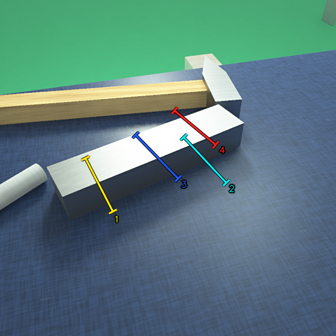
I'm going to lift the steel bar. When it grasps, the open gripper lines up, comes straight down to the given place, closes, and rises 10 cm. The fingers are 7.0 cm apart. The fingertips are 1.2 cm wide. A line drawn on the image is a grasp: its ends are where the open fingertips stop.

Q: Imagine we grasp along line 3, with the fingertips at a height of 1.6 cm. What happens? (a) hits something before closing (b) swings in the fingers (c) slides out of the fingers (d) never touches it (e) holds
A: e
